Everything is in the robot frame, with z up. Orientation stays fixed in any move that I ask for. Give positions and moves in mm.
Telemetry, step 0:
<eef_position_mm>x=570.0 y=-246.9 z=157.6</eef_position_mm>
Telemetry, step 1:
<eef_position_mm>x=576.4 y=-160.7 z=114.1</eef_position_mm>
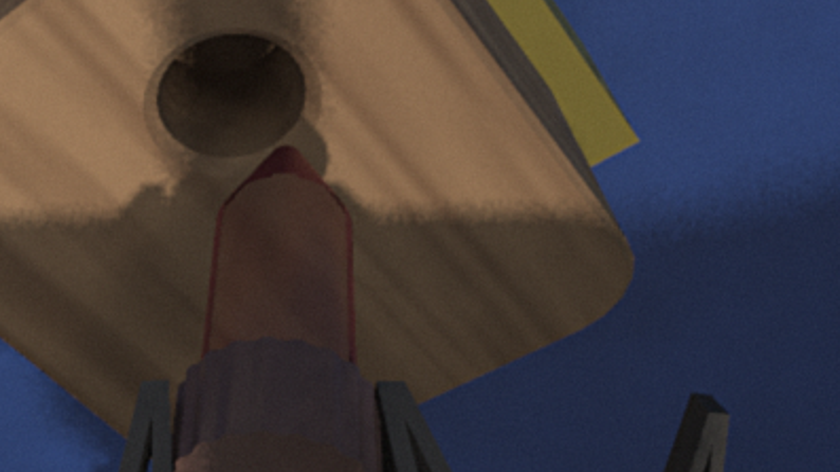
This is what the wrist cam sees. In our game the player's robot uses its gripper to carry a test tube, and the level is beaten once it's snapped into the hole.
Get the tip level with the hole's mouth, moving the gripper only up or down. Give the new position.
x=576.4 y=-160.7 z=107.7
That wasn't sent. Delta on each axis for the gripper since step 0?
x=6.4 y=86.2 z=-43.5
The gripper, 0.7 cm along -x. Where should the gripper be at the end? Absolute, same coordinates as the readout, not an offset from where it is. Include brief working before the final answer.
Now at x=576.4 y=-160.7 z=114.1
Move by x=-7.0 y=0.0 z=0.0
x: 576.4 - 7.0 = 569.4
y: -160.7 + 0.0 = -160.7
z: 114.1 + 0.0 = 114.1
Answer: x=569.4 y=-160.7 z=114.1
